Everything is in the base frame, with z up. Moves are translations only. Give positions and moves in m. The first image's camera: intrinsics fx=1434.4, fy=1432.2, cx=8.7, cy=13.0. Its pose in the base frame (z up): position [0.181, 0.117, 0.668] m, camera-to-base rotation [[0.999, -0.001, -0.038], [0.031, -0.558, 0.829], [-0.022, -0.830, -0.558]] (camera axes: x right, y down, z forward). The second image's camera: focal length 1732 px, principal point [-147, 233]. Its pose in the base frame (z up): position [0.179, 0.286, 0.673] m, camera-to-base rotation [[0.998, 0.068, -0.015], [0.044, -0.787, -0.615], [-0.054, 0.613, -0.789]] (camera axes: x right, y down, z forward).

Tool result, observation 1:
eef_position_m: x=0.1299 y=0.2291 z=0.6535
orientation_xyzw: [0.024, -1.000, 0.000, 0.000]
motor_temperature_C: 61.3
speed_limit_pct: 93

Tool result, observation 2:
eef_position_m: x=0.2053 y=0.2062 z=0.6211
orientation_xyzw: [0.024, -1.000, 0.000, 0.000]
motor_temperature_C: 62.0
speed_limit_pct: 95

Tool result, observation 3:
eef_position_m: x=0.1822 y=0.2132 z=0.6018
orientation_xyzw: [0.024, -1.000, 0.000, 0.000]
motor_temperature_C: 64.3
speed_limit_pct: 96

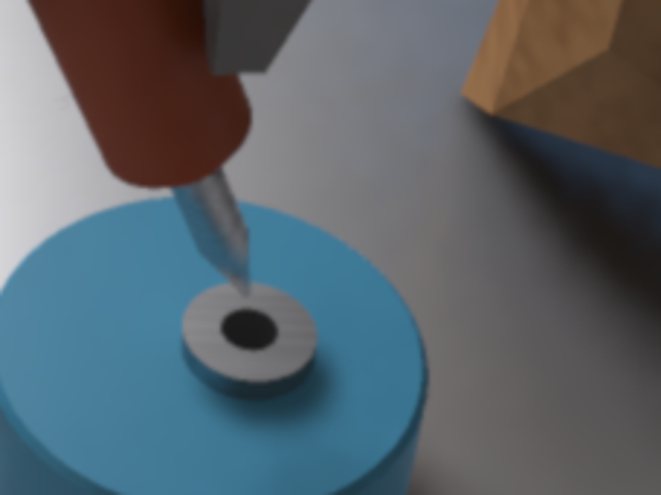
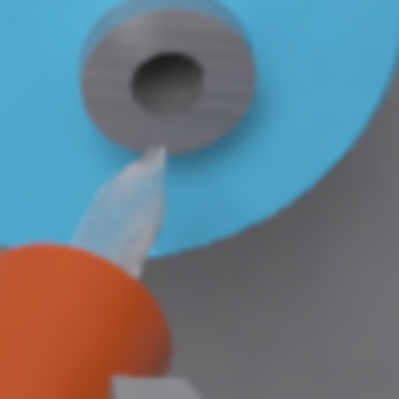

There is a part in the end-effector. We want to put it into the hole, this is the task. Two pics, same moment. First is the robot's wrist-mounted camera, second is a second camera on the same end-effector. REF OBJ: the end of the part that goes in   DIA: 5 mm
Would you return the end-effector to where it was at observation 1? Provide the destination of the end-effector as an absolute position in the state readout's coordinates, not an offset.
x=0.1299 y=0.2291 z=0.6535

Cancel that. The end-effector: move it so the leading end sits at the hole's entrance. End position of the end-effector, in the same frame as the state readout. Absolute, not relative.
x=0.1831 y=0.2148 z=0.5954
